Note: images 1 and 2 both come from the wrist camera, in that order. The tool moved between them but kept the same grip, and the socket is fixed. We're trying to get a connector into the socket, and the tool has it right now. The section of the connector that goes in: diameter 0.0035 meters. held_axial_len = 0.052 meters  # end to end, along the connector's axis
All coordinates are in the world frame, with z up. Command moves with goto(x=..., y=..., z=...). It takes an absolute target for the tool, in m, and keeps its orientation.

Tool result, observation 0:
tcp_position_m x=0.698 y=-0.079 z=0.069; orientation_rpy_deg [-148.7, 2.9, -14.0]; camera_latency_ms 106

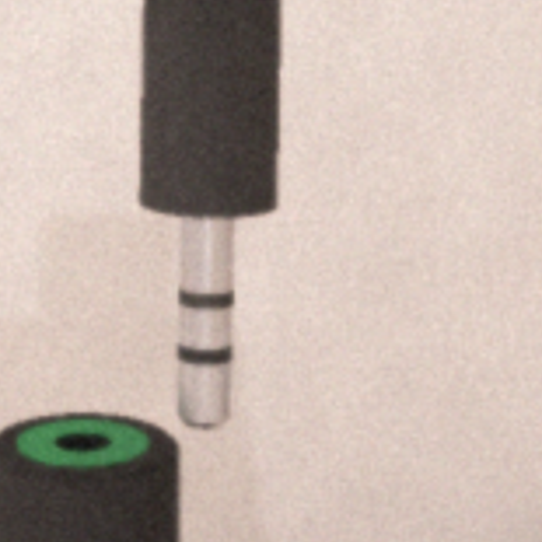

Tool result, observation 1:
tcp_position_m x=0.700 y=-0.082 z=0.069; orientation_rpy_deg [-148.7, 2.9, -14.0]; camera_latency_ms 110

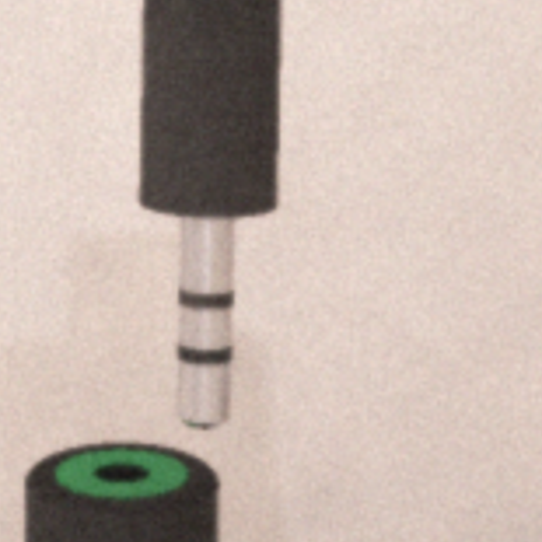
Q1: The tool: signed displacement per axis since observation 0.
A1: x=0.002 y=-0.003 z=0.000
